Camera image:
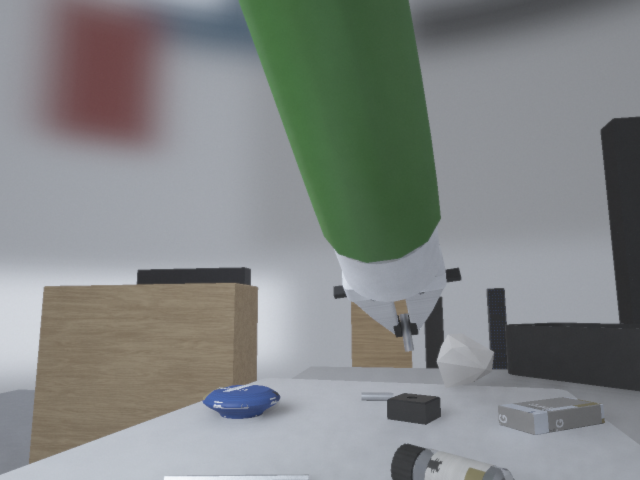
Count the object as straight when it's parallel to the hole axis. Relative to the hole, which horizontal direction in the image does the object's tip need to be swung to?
Left
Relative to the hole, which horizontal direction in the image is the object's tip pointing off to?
Right
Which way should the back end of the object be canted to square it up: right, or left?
It should be canted right.
